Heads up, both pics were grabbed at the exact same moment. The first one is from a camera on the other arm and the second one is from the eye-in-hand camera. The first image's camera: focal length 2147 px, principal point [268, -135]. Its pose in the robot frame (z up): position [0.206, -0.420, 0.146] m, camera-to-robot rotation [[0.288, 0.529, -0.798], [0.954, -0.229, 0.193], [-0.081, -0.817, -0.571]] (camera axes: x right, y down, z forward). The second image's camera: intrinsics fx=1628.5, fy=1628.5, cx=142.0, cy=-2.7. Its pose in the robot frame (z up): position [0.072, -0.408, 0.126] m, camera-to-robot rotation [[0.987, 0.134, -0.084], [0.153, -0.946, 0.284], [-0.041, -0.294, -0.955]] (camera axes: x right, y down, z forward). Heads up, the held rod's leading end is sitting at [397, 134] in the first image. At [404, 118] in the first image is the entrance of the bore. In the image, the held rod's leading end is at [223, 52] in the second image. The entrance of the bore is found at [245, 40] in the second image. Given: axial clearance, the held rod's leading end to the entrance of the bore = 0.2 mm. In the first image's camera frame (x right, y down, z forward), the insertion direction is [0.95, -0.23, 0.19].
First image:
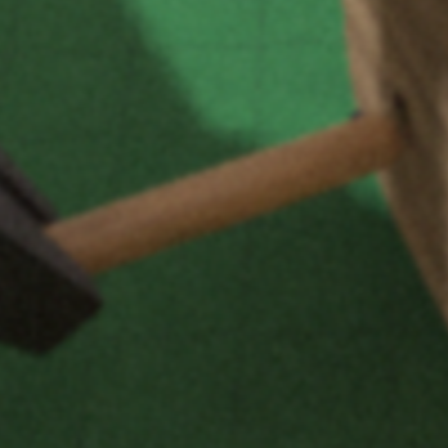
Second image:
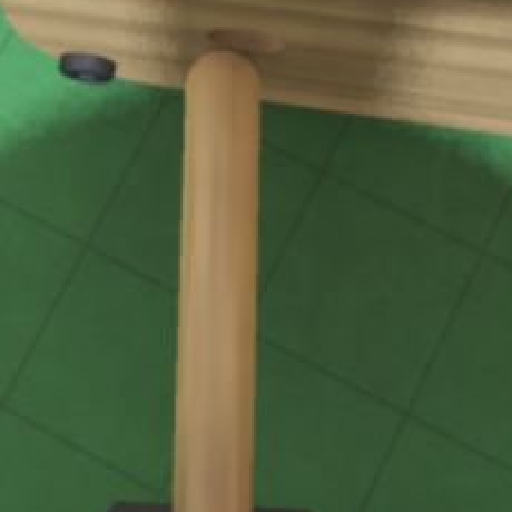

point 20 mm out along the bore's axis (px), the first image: [186, 176]
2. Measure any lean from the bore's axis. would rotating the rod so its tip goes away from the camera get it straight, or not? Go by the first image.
no
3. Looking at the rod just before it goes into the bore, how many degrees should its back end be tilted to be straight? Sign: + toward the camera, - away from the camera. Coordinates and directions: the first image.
-5°
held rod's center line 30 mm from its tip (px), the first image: [83, 246]
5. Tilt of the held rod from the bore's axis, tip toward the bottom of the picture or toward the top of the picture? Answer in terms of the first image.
up
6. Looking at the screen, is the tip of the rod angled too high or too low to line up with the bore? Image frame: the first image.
Too high
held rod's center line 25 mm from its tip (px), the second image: [214, 418]
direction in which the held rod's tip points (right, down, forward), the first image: [0.91, -0.29, 0.29]
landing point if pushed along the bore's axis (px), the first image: [400, 133]
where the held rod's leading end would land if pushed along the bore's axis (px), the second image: [224, 49]
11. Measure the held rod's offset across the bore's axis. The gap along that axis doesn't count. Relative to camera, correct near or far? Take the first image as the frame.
Near
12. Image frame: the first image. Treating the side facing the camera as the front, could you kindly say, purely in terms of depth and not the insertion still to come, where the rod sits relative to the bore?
Behind it
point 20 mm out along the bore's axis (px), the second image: [203, 333]
